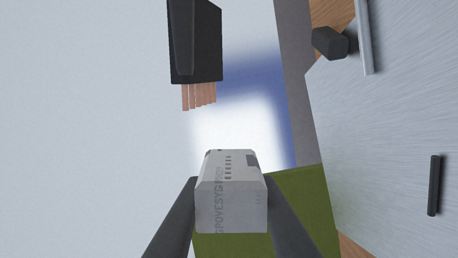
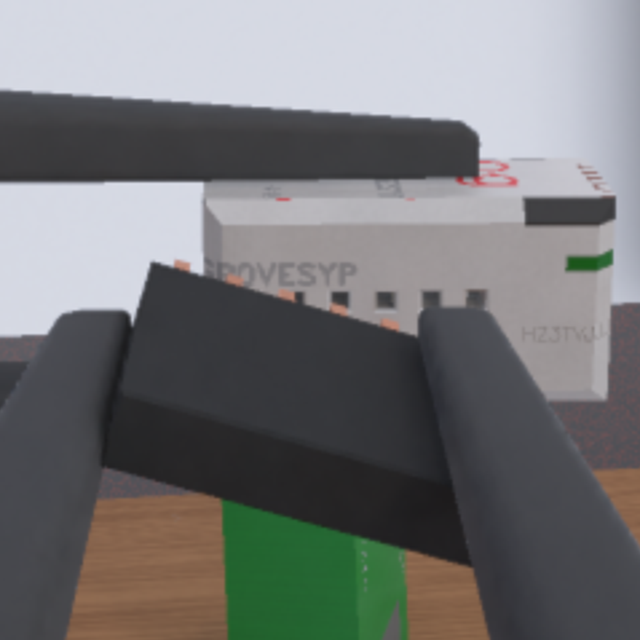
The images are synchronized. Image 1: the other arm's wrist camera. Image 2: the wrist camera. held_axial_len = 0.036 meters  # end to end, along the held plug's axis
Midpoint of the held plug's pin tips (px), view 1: (201,106)
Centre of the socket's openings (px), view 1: (228,166)
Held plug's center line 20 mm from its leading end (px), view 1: (199,47)
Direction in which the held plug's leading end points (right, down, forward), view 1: [0.02, 0.98, 0.20]
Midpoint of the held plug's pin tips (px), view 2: (310,305)
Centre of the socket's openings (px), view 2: (362,301)
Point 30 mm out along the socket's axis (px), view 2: (384,420)
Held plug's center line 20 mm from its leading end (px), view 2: (317,395)
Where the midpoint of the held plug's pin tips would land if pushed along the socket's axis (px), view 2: (303,223)
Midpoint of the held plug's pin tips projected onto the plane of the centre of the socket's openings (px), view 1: (203,172)
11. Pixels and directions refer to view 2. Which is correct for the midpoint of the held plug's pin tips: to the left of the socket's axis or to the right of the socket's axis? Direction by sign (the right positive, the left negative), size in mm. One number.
-5.4
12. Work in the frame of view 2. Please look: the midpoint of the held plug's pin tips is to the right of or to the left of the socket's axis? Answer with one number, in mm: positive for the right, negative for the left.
-5.4
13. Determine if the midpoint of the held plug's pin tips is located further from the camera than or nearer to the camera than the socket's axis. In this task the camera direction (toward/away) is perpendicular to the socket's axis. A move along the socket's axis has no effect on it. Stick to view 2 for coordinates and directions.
Nearer
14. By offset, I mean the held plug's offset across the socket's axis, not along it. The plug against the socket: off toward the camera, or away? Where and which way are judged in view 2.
toward the camera
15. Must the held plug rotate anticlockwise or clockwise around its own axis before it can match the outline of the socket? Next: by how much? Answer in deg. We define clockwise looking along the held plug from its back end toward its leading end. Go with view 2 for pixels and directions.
17 degrees anticlockwise
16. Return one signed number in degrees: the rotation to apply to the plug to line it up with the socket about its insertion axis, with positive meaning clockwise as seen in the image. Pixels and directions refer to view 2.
-17
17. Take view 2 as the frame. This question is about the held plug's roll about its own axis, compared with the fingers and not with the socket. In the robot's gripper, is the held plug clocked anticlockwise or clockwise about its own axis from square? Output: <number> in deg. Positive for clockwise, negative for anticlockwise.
17
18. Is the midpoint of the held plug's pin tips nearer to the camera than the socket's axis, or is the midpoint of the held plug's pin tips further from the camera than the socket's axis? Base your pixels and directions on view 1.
Nearer
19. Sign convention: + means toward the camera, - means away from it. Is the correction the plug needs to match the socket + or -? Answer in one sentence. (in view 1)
The correction is -.
